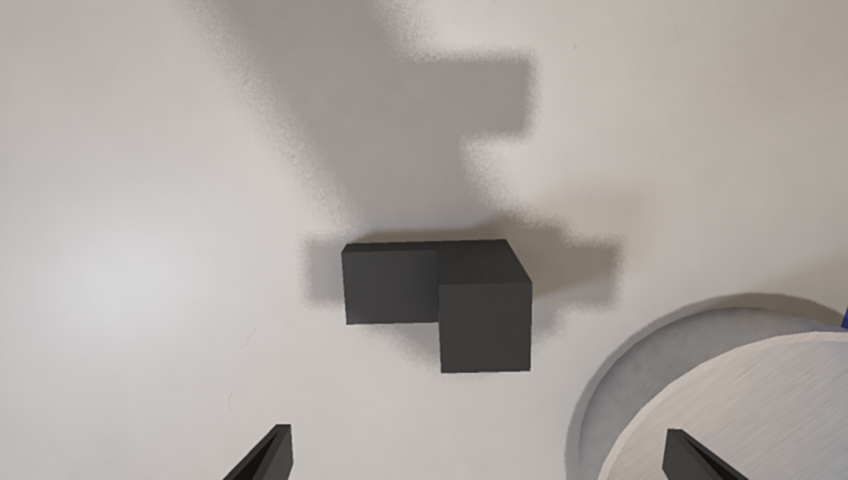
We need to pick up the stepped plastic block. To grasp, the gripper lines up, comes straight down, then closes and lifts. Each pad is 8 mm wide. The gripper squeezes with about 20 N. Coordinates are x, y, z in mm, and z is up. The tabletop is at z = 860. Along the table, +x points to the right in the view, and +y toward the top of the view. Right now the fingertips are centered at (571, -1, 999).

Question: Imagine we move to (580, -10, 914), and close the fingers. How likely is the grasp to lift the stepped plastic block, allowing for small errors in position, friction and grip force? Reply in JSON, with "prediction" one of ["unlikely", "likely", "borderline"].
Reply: {"prediction": "likely"}

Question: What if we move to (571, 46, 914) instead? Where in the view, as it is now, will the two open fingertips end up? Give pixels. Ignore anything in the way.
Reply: (350, 152) and (563, 154)

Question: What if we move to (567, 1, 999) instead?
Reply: (265, 435) and (639, 440)

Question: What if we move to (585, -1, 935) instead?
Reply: (390, 312) and (615, 315)

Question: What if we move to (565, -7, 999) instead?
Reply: (258, 474) and (624, 479)

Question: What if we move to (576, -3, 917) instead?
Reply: (367, 299) and (569, 301)

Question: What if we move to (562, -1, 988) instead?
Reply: (260, 411) and (596, 415)

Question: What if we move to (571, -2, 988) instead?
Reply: (305, 418) and (640, 422)

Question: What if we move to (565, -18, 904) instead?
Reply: (344, 323) and (528, 325)
